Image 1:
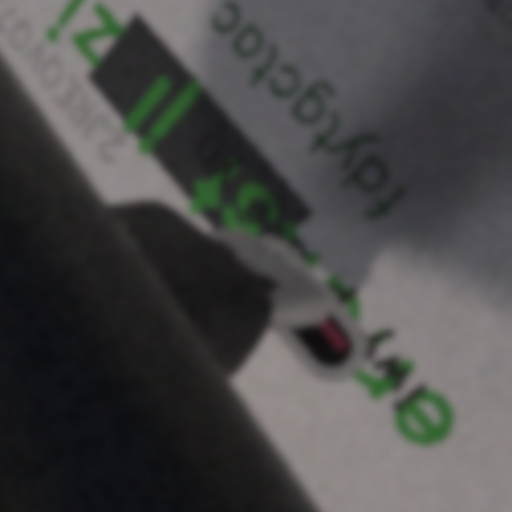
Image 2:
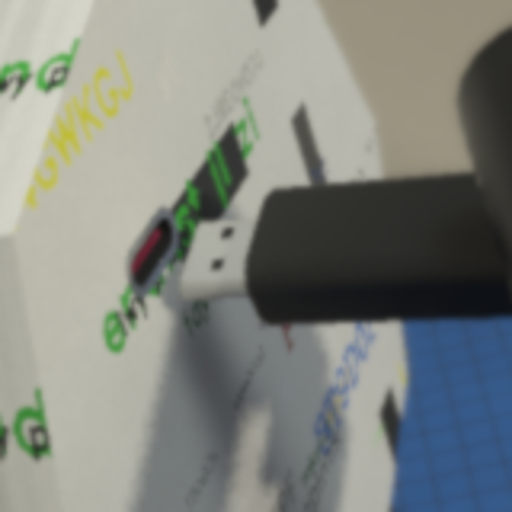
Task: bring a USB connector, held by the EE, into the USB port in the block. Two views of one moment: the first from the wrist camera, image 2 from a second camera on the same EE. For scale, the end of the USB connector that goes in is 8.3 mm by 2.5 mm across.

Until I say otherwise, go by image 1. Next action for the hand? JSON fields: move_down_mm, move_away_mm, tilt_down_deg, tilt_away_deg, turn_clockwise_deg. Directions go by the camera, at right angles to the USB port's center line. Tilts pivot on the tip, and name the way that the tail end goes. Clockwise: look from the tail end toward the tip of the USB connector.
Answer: {"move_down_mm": 2.3, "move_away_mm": 1.2, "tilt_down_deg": 3, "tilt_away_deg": 1, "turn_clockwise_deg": 14}
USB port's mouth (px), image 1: (299, 308)
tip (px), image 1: (276, 275)
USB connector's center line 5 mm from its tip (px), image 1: (213, 284)
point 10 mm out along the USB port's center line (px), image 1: (174, 335)
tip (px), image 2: (192, 260)
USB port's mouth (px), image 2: (152, 251)
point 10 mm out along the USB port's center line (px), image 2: (257, 242)
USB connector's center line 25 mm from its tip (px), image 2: (482, 243)
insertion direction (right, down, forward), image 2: [-0.87, 0.06, 0.49]
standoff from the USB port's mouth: 2.5 mm
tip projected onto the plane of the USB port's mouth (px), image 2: (167, 262)
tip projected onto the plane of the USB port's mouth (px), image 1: (307, 268)

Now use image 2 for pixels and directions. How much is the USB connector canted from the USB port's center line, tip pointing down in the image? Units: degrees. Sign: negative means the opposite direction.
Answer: -1
